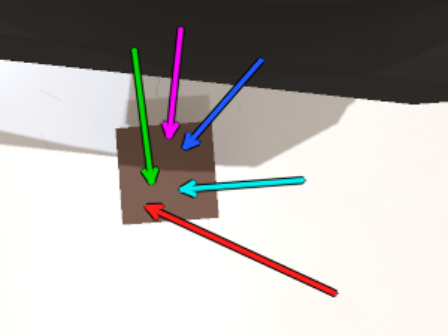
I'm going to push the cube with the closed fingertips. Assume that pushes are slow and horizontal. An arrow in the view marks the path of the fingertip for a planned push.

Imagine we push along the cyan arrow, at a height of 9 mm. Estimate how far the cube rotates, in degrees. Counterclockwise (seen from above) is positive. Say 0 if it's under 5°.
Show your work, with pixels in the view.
The push goes from (302, 180) to (182, 189).
In the view, it goes mostly left.
The center of mass is at (166, 169).
The push's line passes below the center of mass.
Pushing left, below the center of mass, turns it clockwise.
Answer: -22
